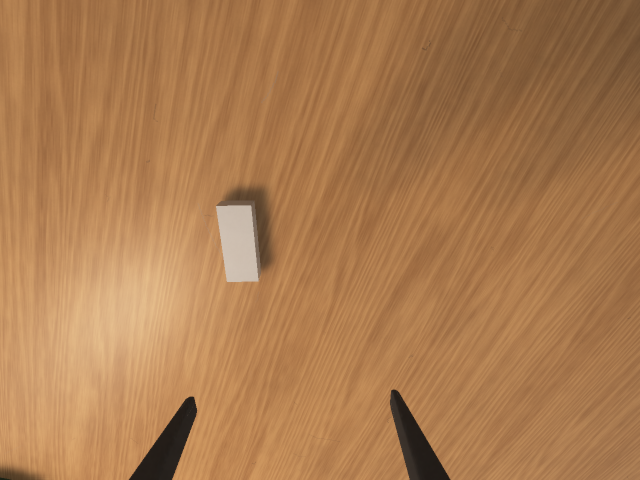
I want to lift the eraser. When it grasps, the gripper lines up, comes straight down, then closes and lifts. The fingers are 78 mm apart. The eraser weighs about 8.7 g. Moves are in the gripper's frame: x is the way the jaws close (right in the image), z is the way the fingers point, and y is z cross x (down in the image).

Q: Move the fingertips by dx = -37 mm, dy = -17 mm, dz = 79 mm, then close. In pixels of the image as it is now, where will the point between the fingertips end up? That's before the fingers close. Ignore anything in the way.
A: [239, 270]

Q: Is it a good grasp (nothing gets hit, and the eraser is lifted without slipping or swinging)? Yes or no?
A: No
